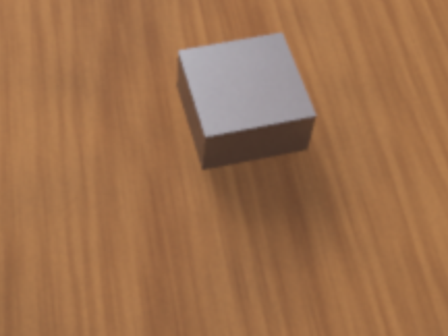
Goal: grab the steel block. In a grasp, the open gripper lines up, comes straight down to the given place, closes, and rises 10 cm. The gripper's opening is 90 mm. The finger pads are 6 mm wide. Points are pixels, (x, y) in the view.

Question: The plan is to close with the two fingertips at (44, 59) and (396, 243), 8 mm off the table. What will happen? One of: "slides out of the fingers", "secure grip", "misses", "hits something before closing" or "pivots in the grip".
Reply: slides out of the fingers
